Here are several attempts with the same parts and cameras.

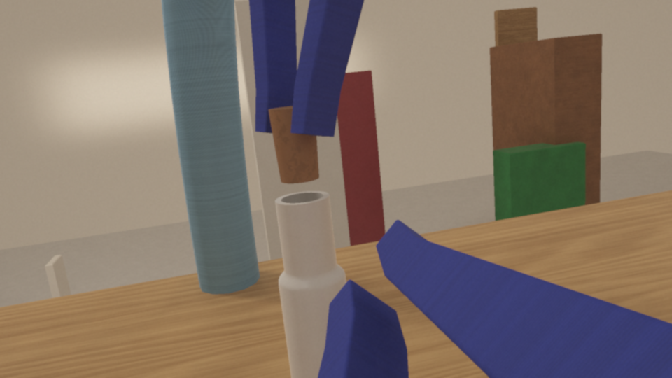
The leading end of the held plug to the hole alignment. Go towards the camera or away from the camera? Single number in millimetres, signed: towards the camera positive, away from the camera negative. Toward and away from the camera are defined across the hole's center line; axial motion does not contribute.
0.0
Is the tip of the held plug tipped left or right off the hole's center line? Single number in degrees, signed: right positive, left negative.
0
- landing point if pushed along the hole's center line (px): (302, 197)

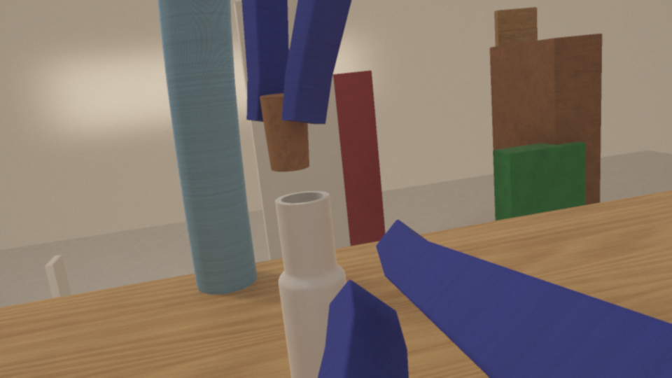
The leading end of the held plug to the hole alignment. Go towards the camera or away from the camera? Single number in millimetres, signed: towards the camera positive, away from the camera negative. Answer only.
+0.9
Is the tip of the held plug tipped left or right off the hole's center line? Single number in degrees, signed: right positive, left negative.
-1
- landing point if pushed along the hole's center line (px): (294, 198)

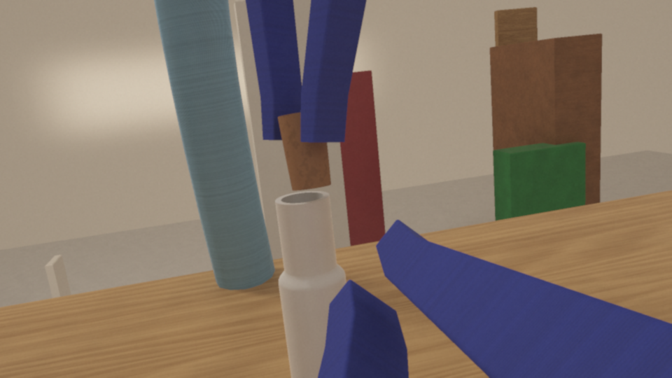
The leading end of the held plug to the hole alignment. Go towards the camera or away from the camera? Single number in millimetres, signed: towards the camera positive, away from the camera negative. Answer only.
-6.7
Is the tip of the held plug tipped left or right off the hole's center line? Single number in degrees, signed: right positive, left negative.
+2
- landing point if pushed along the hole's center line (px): (313, 199)

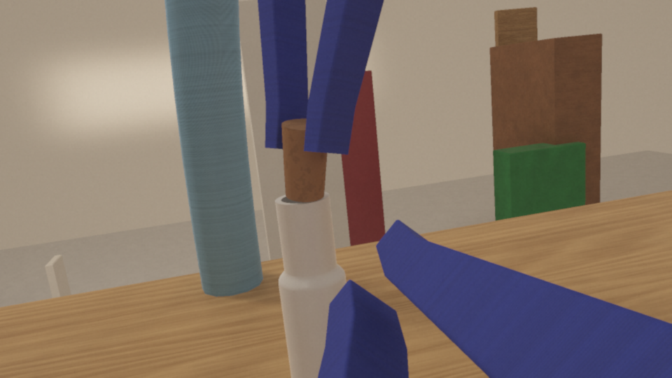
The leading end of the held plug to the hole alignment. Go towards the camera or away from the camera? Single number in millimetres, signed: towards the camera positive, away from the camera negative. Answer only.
-3.1
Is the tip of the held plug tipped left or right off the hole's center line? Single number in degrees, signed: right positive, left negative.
-7
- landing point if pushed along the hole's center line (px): (305, 198)

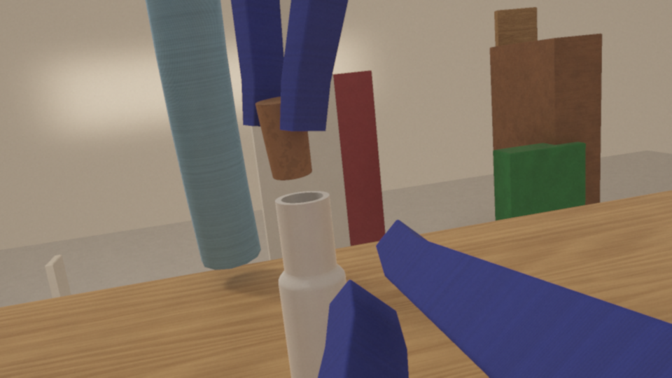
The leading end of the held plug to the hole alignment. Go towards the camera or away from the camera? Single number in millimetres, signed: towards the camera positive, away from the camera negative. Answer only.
-7.6
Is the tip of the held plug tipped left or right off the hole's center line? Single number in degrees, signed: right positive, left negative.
+3
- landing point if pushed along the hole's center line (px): (296, 202)

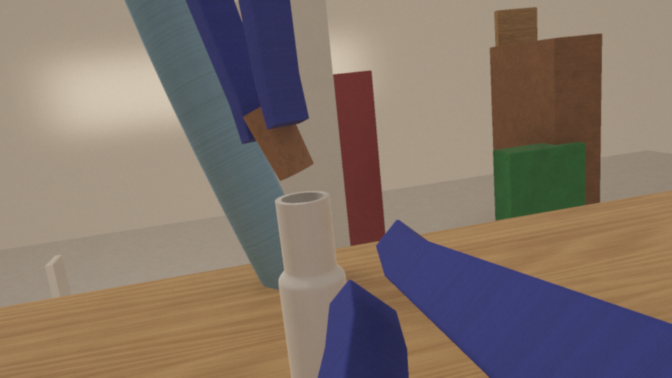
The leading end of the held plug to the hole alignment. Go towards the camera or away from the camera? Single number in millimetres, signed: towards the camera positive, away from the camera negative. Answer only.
+1.5
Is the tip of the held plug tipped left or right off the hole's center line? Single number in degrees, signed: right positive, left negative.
+20
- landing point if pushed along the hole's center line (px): (299, 197)

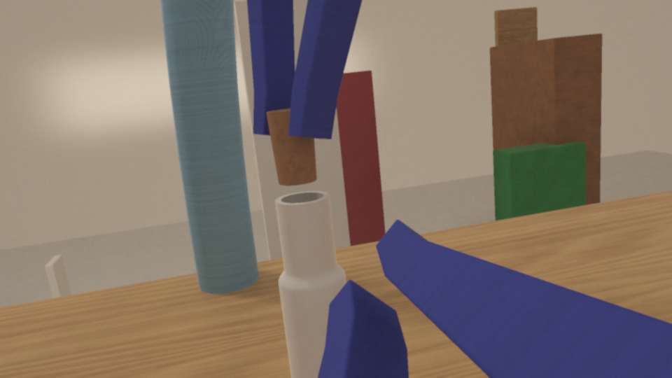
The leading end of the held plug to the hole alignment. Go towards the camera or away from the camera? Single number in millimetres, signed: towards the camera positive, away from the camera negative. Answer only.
+1.4
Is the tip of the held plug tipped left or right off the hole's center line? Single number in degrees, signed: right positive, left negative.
0
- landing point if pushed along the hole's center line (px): (299, 197)

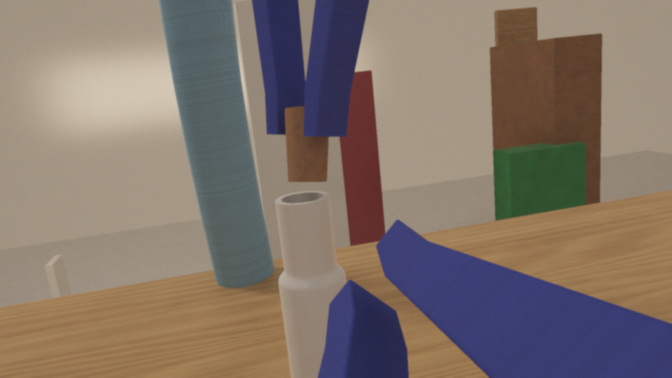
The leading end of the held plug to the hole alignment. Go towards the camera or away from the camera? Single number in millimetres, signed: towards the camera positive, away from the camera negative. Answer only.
-2.0
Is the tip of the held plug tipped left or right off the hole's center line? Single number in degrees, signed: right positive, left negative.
-6
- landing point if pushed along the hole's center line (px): (309, 197)
